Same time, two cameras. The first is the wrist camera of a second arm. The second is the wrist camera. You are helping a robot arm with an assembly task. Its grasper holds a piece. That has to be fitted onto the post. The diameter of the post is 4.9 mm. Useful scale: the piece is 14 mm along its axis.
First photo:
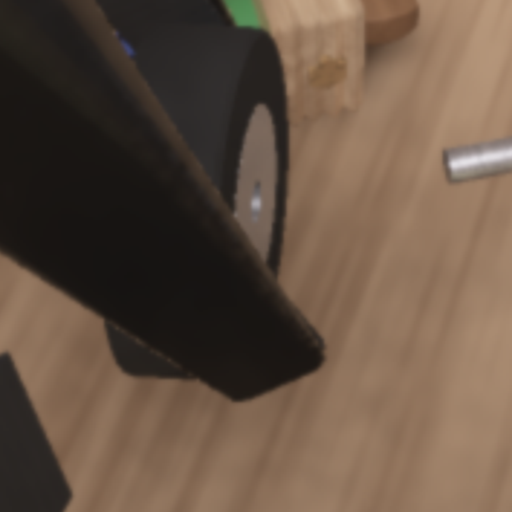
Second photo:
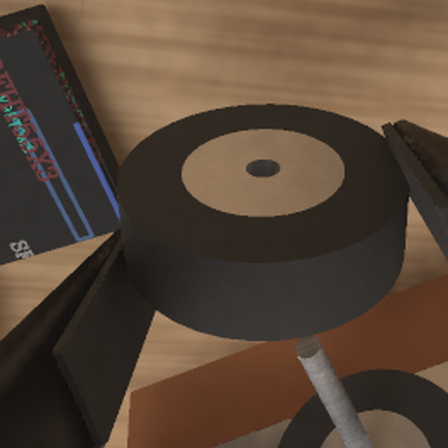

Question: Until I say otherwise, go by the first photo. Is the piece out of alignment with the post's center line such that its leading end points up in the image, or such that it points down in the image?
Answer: down

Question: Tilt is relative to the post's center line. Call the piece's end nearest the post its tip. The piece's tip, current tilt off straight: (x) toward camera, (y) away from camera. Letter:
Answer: x

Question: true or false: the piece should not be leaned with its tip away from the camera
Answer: false

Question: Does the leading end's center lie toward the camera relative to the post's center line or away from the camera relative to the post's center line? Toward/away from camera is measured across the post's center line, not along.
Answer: away

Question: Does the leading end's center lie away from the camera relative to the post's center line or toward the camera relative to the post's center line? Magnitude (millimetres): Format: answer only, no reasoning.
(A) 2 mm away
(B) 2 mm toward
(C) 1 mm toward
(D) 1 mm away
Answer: A

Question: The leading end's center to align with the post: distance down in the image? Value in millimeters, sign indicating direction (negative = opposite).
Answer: 0
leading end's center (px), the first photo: (256, 201)
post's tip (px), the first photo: (447, 167)
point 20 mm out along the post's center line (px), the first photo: (302, 194)
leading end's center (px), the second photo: (264, 240)
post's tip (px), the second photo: (307, 346)
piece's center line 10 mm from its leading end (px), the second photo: (263, 189)
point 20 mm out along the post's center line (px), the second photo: (269, 273)
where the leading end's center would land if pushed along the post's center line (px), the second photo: (314, 336)
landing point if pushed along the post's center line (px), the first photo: (443, 165)

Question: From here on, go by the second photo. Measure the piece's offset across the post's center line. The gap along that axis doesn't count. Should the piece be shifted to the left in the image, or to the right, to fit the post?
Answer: It should be shifted to the left.

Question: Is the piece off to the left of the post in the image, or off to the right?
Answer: It's off to the right.
